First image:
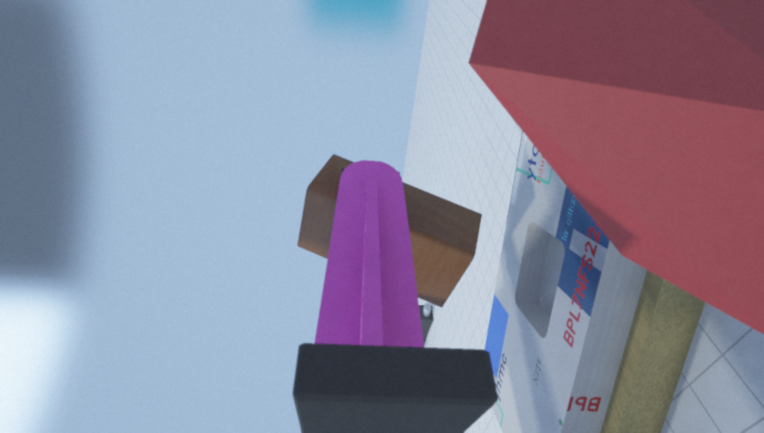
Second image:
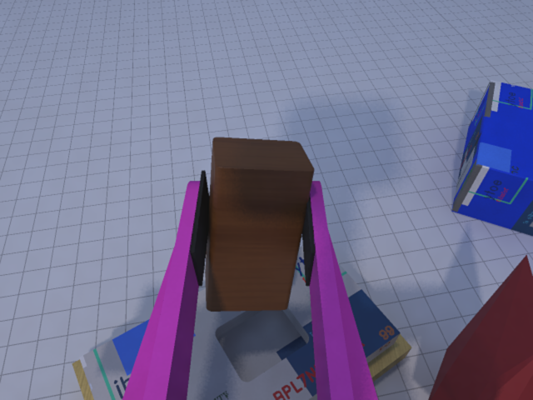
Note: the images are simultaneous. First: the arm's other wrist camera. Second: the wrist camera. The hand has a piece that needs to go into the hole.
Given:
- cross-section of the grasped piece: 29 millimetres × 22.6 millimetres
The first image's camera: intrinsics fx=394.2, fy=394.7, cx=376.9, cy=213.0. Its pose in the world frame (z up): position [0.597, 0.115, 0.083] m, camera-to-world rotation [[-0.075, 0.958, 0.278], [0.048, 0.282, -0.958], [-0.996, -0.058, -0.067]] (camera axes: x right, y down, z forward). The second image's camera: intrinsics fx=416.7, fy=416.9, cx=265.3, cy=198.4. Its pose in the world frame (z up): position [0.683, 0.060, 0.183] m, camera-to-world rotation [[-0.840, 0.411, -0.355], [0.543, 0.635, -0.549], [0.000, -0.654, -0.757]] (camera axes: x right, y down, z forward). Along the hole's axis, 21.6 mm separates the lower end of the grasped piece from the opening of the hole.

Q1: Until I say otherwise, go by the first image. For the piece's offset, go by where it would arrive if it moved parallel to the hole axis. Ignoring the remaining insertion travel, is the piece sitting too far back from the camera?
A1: Yes.
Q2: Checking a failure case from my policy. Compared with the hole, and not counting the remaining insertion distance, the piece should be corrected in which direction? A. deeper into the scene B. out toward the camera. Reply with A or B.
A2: B
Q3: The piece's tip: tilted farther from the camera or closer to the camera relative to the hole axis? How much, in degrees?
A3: Closer, 5°
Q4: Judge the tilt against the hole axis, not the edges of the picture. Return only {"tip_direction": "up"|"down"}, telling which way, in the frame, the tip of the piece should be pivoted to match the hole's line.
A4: {"tip_direction": "up"}
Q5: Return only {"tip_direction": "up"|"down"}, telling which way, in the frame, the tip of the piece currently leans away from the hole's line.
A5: {"tip_direction": "down"}
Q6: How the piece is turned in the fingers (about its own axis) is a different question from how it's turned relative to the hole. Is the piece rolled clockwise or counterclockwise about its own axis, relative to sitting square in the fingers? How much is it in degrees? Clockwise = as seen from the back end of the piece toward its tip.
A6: Counterclockwise, 8°
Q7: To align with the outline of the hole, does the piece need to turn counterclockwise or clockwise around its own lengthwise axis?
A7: Counterclockwise
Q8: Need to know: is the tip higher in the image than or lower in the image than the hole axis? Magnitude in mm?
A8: Higher, 3.9 mm
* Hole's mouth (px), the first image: [536, 277]
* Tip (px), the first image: [461, 261]
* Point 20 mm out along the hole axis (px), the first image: [475, 274]
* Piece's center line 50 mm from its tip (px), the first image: [327, 205]
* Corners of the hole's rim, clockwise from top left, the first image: [529, 219], [566, 245], [544, 342], [513, 301]
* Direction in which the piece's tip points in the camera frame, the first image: [0.92, 0.38, -0.07]
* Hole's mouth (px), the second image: [261, 335]
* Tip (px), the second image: [245, 288]
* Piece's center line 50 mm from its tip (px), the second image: [259, 167]
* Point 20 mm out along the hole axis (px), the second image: [261, 313]
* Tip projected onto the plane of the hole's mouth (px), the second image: [247, 314]
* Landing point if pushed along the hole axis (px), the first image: [522, 264]
